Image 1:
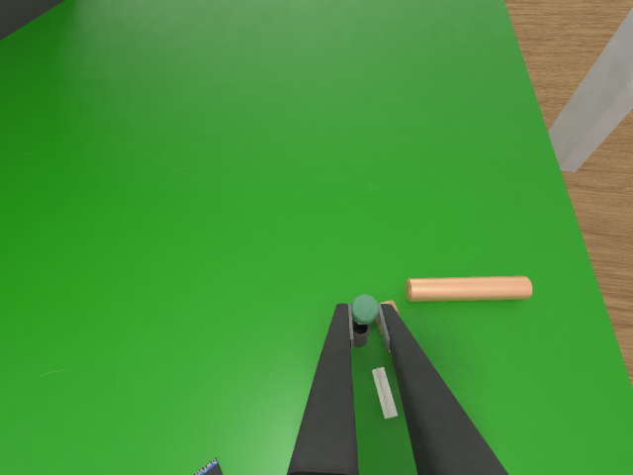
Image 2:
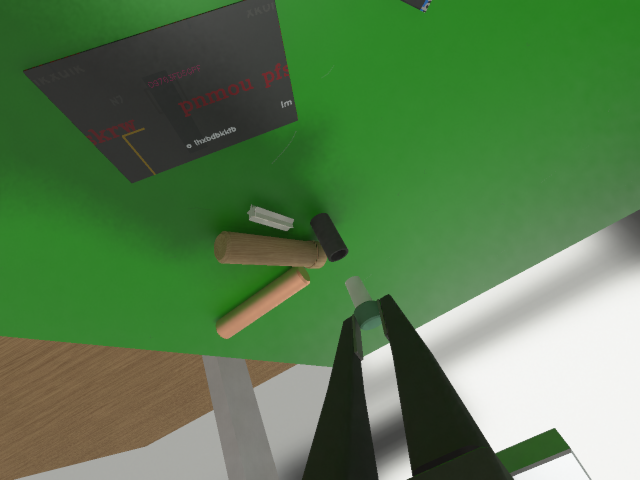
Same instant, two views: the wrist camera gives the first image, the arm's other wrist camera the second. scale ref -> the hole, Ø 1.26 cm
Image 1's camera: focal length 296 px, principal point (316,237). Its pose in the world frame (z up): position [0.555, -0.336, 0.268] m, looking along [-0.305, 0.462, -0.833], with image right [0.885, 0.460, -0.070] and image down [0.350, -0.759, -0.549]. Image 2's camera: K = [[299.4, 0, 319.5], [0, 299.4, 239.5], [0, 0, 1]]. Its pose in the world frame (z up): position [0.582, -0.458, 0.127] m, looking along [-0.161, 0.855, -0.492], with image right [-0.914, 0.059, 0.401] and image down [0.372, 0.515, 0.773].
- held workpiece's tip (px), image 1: (361,316)
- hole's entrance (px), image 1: (360,326)
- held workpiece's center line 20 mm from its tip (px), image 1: (363,311)
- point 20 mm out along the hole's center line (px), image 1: (361,317)
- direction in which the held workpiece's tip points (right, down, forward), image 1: [0.07, 0.42, 0.91]
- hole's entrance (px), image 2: (338,255)
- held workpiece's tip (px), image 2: (352,280)
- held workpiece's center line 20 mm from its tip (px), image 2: (364,305)
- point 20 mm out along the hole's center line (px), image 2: (351,278)
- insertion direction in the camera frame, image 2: [-0.40, -0.77, 0.49]
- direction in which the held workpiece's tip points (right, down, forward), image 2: [-0.33, -0.72, 0.61]
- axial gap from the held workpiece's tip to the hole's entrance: 22.0 mm
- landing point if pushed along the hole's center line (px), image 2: (338,255)
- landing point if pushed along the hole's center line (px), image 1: (360,326)
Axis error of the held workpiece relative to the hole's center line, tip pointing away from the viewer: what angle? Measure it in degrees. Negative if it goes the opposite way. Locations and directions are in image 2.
+8.5
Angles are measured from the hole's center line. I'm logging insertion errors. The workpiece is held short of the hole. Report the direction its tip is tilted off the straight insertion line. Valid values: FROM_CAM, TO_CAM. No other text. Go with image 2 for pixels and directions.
FROM_CAM
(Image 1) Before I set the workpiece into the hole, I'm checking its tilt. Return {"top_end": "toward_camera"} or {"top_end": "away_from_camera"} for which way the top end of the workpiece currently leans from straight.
{"top_end": "toward_camera"}
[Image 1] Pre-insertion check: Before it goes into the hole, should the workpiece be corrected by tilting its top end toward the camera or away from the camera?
Its top end should be tilted 8.5° away from the camera.
